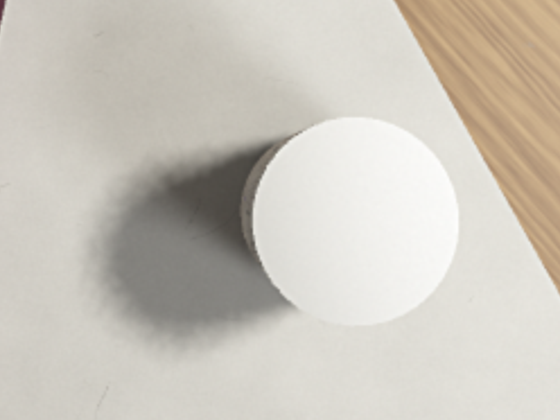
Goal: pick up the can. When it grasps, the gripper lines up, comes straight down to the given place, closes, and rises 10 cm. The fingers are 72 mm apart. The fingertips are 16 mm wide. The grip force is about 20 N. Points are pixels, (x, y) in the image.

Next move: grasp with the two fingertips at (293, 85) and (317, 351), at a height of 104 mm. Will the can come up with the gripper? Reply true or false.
true
